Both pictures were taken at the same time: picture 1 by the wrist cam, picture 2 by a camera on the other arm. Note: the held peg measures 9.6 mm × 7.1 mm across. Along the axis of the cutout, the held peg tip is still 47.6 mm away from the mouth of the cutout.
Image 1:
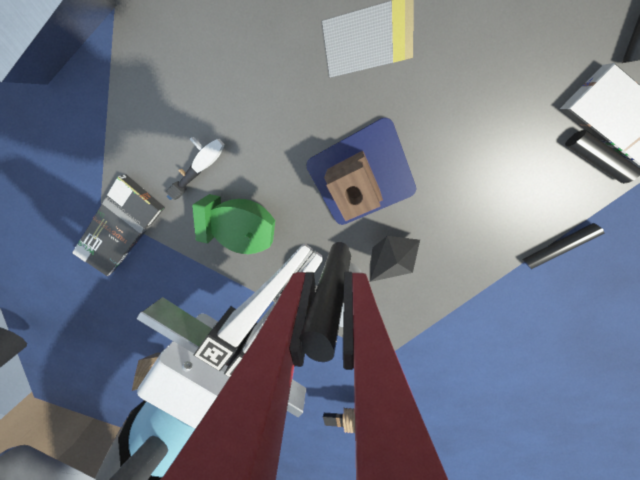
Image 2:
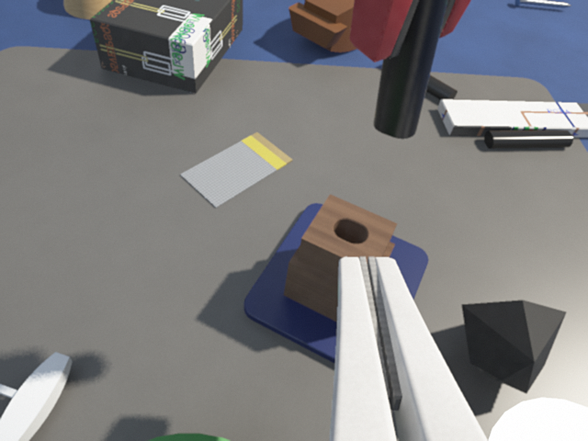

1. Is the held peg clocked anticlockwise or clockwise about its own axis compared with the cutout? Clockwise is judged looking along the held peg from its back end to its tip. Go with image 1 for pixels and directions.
Clockwise
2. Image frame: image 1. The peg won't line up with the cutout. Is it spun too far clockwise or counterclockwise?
It's spun 5.3° too far clockwise.
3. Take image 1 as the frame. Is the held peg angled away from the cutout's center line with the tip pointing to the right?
Yes
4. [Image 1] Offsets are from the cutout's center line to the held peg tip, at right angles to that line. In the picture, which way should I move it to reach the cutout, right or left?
right
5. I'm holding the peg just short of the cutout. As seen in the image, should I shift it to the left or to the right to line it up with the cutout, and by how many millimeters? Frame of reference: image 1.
To the right, 4.5 mm
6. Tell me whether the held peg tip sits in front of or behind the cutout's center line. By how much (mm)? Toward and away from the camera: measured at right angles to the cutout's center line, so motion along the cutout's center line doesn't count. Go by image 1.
6.2 mm behind
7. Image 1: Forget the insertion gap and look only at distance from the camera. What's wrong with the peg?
Too far from the camera.
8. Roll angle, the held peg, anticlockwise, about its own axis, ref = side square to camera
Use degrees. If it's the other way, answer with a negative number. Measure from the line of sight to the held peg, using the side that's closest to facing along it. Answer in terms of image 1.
32.9
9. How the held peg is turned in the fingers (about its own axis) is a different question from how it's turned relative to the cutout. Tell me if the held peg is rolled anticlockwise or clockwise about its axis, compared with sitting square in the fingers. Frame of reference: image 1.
Anticlockwise
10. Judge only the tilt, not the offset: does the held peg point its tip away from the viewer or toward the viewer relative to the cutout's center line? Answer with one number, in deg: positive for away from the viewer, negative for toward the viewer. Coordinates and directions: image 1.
4.4
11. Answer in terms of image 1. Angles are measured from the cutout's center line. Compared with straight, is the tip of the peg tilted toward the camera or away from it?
The tip is tilted 4.4° away from the camera.
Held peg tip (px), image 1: [340, 252]
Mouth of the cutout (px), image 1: [353, 195]
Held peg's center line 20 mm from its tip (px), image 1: [333, 283]
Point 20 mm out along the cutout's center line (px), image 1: [353, 210]
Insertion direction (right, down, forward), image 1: [0.13, -0.50, 0.85]
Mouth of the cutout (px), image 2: [350, 230]
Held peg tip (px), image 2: [394, 126]
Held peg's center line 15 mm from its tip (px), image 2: [406, 65]
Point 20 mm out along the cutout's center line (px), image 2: [364, 186]
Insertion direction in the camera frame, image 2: [-0.10, 0.63, 0.77]
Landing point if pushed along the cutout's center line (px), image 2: [352, 250]
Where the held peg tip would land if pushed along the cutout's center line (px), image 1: [345, 206]
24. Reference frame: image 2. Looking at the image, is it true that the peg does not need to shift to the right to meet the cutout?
Yes
